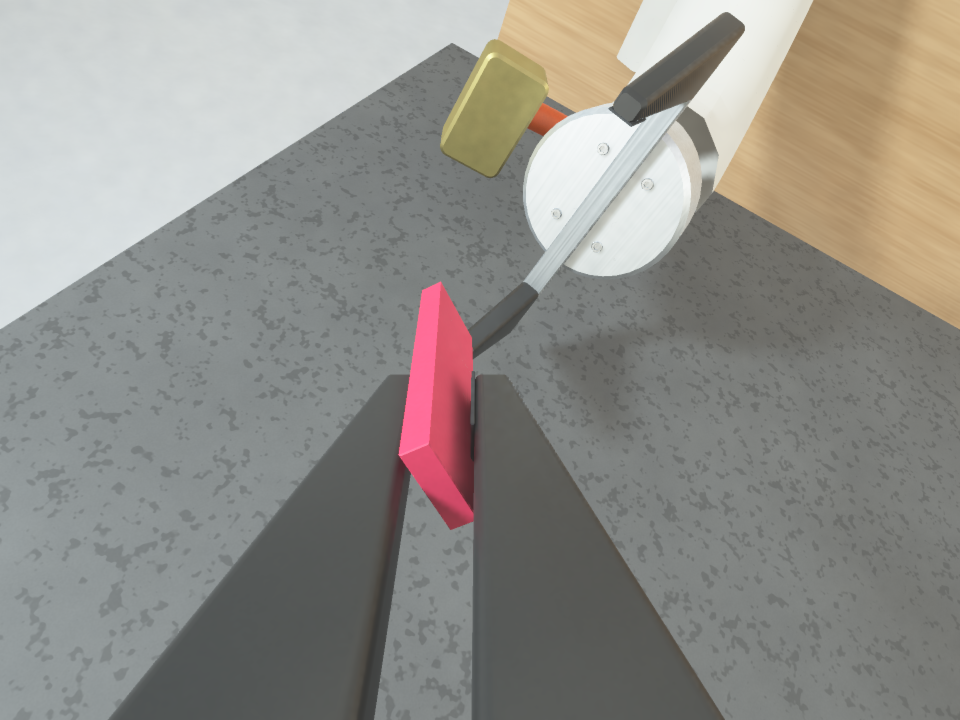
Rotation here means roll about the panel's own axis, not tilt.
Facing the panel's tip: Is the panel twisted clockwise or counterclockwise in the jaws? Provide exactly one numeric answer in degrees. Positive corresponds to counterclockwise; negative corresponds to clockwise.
-26
